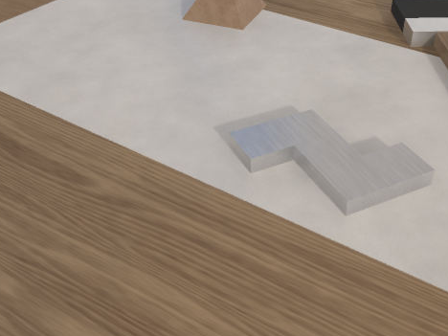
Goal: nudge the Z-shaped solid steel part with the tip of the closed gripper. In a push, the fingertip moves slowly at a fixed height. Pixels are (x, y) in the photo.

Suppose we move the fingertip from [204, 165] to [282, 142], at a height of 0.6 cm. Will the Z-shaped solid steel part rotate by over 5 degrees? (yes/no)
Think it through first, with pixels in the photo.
In the photo, it goes mostly right.
The center of mass is at [326, 157].
The push's line passes above the center of mass.
Pushing right, above the center of mass, turns it clockwise.
Answer: yes
